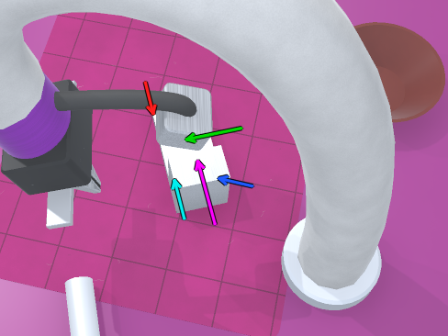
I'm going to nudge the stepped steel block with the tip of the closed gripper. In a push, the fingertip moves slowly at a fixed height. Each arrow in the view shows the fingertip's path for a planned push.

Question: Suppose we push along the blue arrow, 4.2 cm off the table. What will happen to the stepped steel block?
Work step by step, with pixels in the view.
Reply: The push goes from (252, 186) to (219, 178).
In the view, it goes mostly left.
The center of mass is at (193, 164). Projected to the push's height, it's at (193, 154).
The push's line passes below the center of mass.
Pushing left, below the center of mass, turns it clockwise.
Answer: It slides, and turns clockwise by about 10° (seen from above).
